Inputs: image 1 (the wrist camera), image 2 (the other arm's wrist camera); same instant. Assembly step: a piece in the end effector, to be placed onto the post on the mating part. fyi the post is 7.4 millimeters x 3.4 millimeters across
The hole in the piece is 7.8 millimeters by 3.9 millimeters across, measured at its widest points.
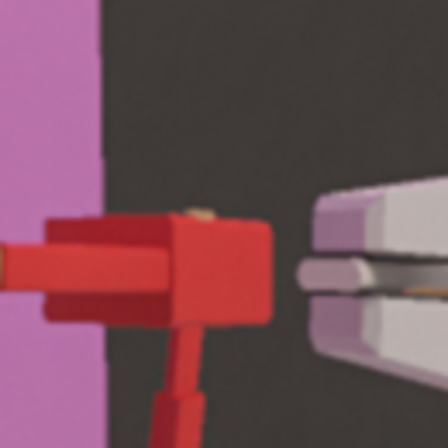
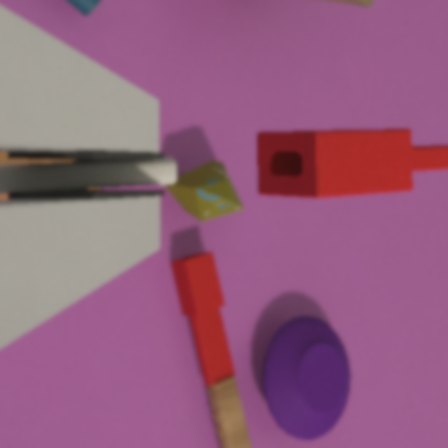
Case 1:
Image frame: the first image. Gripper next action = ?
Tilt the piece's rear end 5 degrees nearer to the camera, pivoting on its leading end. Move the piece 5.4 mm nearer to the camera. Then slide it straight on.
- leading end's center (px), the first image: (208, 272)
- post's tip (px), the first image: (329, 275)
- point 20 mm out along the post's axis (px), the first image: (272, 275)
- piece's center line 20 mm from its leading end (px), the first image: (112, 270)
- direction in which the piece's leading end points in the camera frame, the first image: [0.58, 0.08, 0.81]
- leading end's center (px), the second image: (285, 164)
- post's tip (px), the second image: (162, 170)
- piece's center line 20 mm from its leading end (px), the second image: (374, 159)
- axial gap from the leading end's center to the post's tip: 24.6 mm
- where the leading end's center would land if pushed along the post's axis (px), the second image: (144, 171)
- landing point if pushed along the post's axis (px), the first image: (284, 272)
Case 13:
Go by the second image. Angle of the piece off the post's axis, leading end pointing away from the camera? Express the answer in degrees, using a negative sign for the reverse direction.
-5
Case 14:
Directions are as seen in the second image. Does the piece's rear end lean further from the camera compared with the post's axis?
yes
